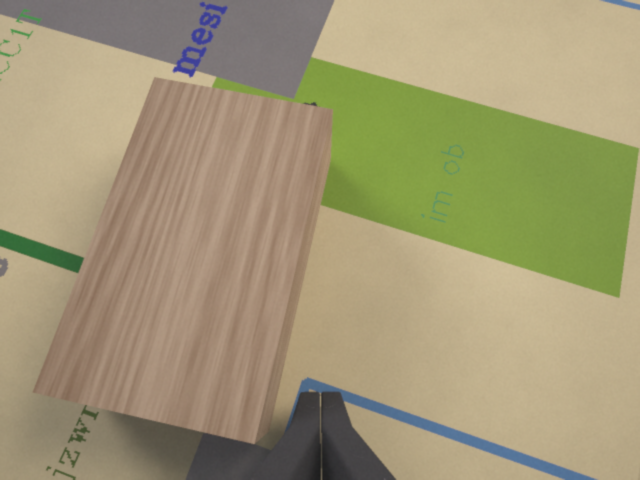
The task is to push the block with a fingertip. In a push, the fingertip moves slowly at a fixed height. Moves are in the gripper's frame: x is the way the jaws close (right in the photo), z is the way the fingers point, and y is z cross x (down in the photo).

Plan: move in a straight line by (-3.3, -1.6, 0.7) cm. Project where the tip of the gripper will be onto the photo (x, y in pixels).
(217, 367)

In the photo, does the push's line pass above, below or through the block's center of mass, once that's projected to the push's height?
Below it

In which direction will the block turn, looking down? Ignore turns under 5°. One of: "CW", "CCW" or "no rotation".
CW

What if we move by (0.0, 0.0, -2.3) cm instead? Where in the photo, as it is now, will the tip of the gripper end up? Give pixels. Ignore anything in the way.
(321, 466)

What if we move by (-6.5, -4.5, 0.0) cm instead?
(105, 282)

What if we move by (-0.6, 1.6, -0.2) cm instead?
(300, 478)
